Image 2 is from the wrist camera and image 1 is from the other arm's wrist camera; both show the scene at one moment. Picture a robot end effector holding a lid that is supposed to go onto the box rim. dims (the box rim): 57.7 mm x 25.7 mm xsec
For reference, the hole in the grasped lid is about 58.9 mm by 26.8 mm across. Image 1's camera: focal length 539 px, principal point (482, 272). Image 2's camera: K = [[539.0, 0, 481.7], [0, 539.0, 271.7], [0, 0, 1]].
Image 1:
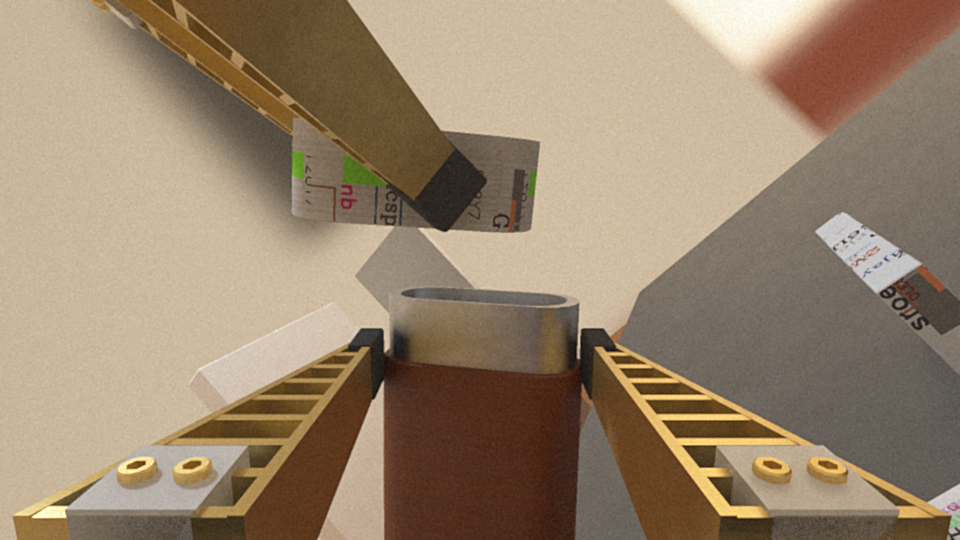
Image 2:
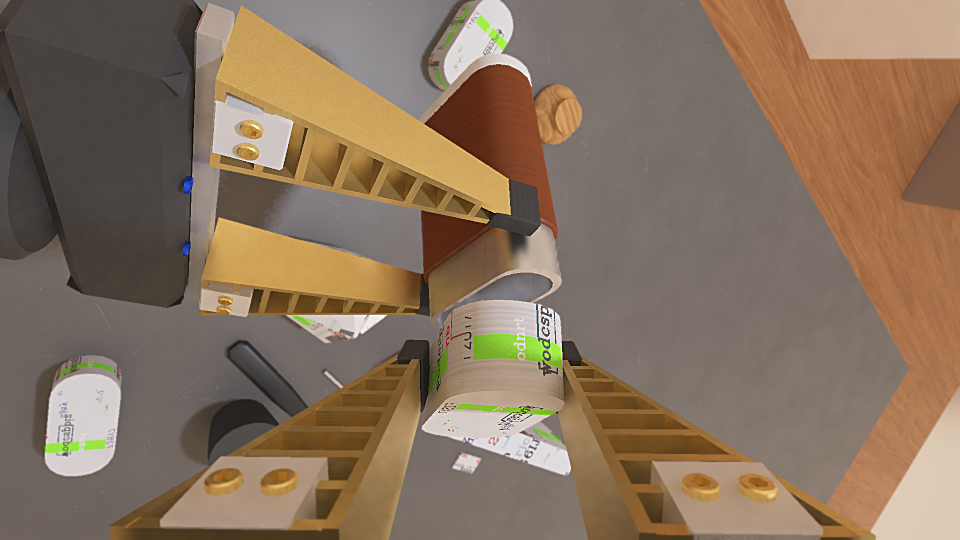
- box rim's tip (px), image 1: (482, 295)
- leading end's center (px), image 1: (415, 220)
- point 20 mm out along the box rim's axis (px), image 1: (484, 229)
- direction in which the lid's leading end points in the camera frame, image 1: [-0.09, 0.98, 0.20]
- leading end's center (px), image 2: (487, 340)
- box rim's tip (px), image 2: (492, 303)
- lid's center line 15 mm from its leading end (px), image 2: (486, 389)
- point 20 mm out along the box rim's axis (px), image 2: (498, 356)
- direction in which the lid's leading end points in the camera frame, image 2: [0.01, -0.89, 0.45]
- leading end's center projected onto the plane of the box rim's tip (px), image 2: (480, 275)
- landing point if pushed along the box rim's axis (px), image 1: (414, 302)
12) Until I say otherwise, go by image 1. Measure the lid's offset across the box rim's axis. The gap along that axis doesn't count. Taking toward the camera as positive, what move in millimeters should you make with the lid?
-12.9 mm
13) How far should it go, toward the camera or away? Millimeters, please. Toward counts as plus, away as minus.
-12.9 mm
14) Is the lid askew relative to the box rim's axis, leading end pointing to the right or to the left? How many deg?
3.5° left
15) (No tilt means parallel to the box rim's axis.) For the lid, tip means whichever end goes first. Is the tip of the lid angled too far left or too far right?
Too far left
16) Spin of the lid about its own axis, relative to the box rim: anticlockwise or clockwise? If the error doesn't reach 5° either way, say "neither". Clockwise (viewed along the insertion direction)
anticlockwise
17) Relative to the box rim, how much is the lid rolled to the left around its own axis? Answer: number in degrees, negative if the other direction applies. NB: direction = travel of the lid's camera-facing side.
-24.9
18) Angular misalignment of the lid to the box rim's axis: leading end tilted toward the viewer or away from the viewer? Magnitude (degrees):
4.9° away
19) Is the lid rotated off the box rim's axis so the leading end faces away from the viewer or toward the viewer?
away
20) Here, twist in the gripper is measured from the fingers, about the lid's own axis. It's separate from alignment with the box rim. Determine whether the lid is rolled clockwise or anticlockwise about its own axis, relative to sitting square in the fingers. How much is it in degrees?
15.7° clockwise
